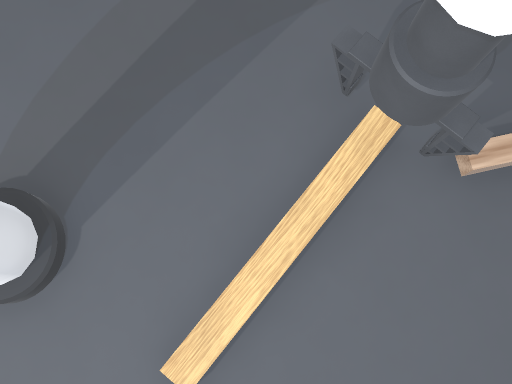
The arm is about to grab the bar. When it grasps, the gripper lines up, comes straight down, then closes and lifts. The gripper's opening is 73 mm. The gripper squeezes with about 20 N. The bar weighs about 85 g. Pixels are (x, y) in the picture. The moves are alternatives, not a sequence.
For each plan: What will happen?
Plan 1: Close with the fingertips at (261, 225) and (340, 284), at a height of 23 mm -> The fingers miss it, and close on air.
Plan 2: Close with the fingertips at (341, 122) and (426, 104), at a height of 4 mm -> It slips out as the fingers close.
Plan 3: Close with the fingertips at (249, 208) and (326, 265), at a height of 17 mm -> It's held firmly, and lifts cleanly.
